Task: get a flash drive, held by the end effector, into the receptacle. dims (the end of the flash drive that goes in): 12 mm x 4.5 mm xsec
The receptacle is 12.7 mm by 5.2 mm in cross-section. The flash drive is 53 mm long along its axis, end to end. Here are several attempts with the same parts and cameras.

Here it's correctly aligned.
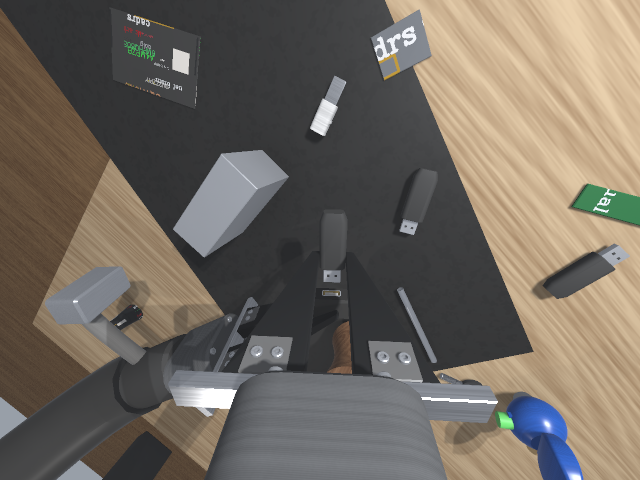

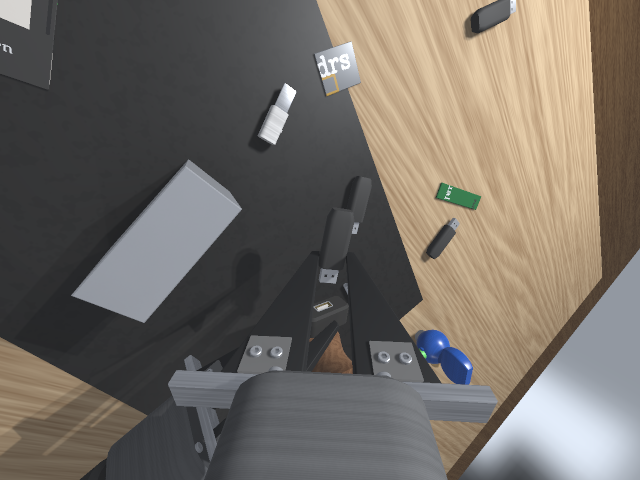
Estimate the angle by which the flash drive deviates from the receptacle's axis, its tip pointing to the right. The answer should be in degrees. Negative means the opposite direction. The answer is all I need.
-5
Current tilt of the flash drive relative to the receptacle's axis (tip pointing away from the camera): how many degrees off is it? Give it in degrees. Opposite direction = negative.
-4
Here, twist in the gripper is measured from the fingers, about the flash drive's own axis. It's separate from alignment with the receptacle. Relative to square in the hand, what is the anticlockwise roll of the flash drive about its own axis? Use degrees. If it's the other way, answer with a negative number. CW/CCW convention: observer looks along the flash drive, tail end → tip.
13
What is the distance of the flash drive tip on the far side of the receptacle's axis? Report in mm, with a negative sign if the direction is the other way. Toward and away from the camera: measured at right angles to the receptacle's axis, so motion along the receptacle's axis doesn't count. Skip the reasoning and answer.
4
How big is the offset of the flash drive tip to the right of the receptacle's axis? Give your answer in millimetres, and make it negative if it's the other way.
1
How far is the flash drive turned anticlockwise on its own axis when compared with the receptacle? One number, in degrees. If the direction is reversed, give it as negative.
-26
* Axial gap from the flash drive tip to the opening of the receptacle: 19 mm

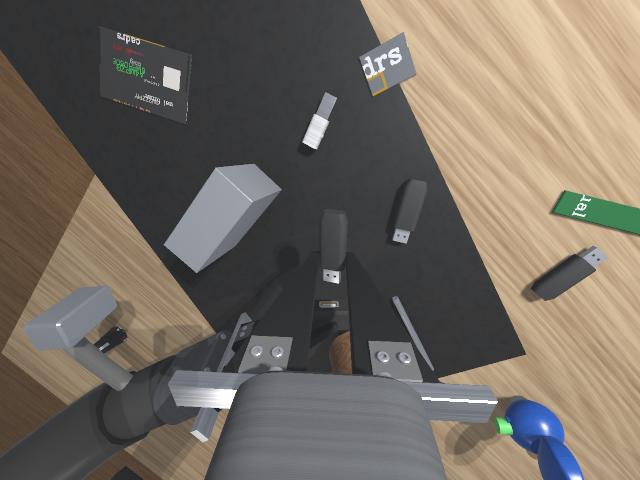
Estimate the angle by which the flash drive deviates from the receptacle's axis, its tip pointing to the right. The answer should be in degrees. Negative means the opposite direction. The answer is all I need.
0
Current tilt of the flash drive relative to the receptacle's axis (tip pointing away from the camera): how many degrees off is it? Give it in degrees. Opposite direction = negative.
3
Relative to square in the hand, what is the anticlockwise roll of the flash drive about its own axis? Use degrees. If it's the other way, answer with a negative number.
-16
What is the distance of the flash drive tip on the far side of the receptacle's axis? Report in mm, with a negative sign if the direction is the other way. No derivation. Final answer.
4
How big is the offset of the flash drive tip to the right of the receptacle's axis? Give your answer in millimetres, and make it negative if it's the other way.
2
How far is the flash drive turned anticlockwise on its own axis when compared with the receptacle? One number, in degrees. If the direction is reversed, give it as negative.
-19
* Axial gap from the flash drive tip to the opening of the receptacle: 18 mm

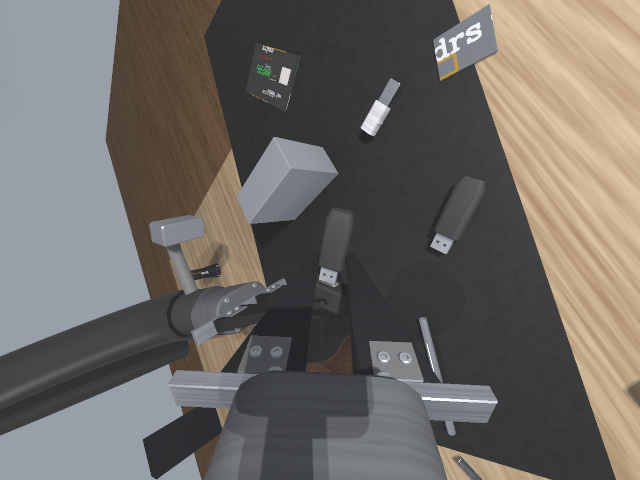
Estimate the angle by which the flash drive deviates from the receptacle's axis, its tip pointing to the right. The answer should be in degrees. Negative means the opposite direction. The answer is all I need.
-5
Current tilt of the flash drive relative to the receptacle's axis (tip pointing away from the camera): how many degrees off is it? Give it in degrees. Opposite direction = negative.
2
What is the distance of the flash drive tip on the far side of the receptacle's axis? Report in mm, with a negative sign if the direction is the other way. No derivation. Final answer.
-2
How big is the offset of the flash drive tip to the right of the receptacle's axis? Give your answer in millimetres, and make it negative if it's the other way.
-1
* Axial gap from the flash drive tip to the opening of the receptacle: 2 mm

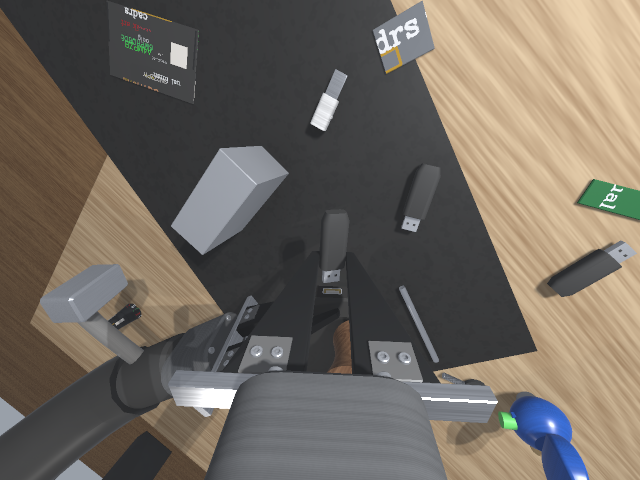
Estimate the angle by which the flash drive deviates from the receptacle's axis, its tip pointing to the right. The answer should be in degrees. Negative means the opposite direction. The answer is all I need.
-2
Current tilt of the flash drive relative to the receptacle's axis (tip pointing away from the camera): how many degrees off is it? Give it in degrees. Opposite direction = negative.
0
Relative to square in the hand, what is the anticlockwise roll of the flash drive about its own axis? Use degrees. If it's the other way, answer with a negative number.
20
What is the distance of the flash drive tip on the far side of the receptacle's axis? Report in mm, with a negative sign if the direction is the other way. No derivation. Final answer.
2
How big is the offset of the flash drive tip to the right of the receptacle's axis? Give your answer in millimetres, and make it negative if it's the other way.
-2
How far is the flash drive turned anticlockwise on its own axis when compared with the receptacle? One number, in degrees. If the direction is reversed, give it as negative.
20
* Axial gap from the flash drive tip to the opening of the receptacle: 8 mm

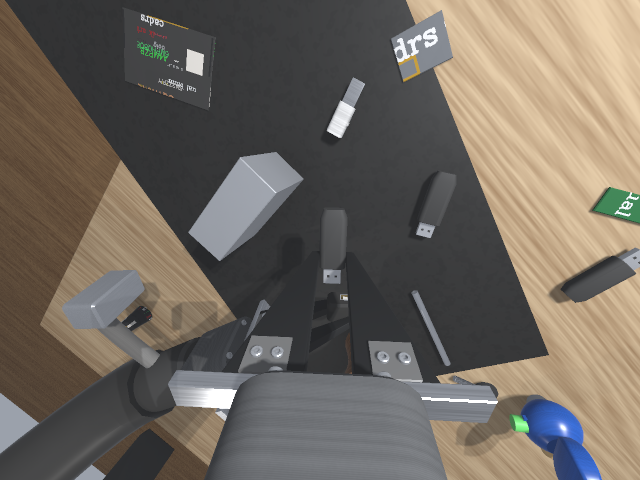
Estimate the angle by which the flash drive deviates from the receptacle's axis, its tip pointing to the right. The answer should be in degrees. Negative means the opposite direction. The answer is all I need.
0
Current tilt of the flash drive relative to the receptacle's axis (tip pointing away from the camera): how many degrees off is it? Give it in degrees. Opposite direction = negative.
-9
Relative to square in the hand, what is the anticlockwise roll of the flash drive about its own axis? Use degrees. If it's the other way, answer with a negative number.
0
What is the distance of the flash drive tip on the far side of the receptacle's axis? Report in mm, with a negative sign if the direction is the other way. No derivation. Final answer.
-1
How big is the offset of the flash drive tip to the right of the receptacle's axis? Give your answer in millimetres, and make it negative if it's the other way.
-13
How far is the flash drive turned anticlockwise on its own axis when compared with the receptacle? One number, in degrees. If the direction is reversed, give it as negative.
0
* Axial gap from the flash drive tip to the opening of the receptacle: 14 mm

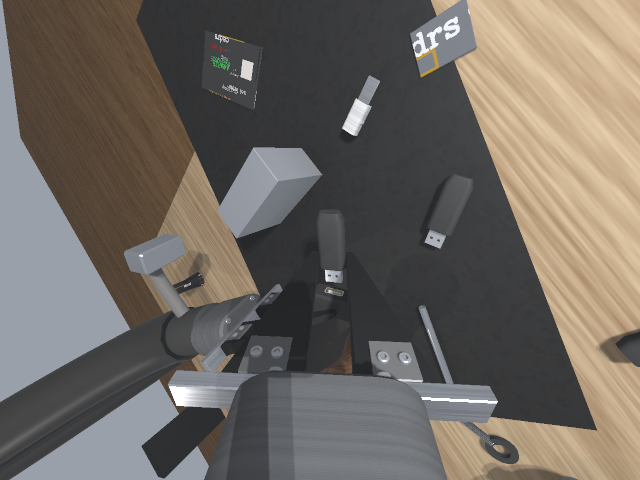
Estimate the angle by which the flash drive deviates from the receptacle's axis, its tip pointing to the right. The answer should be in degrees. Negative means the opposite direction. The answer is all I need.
5
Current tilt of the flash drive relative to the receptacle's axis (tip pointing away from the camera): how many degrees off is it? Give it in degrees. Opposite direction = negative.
1
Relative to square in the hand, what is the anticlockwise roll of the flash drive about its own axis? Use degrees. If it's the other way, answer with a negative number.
-14
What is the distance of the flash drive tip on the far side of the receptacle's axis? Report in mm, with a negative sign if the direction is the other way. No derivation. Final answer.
0
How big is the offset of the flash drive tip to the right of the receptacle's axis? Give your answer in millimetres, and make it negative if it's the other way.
0
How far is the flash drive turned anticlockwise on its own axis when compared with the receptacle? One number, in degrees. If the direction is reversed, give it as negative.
5
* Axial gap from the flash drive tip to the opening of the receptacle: 10 mm

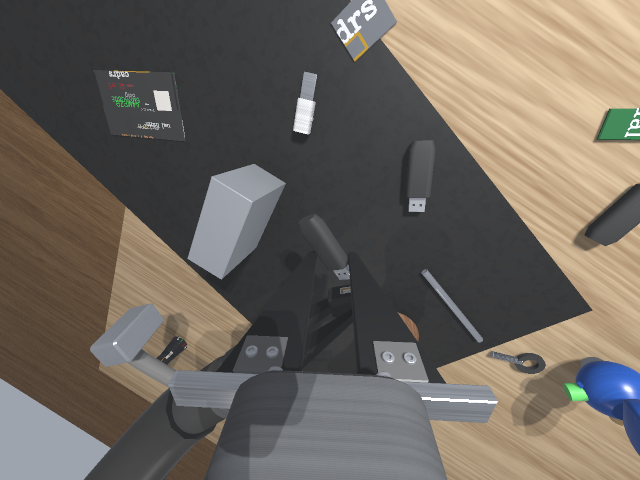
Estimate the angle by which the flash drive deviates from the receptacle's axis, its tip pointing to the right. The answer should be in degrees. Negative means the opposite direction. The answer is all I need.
18
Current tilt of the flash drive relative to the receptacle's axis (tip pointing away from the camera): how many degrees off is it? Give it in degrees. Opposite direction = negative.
-2
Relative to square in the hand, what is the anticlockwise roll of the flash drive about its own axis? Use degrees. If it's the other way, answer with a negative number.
-30
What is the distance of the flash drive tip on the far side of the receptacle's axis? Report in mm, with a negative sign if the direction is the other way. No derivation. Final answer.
3
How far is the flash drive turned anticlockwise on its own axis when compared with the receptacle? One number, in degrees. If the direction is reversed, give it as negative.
-30
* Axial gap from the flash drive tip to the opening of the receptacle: 8 mm
